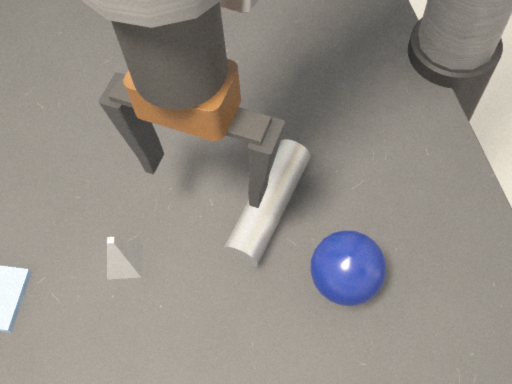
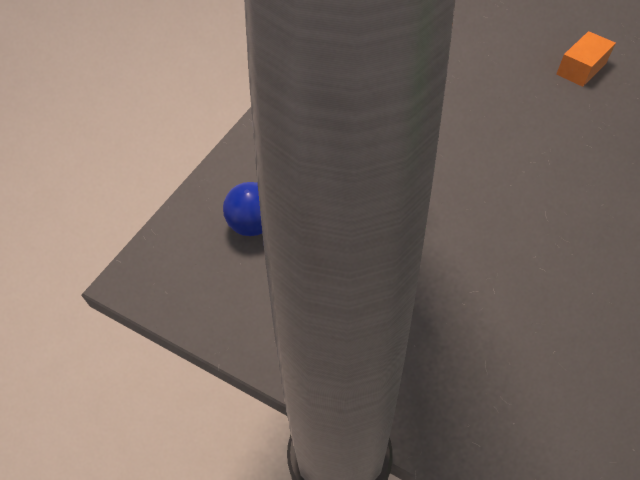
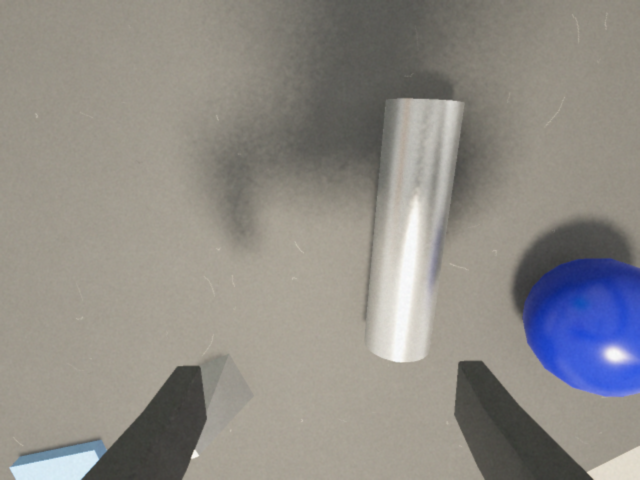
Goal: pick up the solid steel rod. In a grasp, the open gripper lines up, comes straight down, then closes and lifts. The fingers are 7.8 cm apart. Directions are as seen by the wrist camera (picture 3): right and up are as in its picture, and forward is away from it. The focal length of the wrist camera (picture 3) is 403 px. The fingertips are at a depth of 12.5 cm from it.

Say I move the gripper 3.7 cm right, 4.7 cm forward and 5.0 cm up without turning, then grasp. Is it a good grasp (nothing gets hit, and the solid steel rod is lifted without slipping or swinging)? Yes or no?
No

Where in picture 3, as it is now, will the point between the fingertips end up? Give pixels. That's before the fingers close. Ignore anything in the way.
[414, 231]

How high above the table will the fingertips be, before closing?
2.6 cm

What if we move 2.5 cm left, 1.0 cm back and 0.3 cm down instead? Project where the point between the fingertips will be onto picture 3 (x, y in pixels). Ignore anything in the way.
[243, 415]

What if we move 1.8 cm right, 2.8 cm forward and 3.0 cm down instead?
[375, 442]

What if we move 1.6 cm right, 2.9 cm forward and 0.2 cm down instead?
[370, 369]

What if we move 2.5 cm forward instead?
[327, 365]
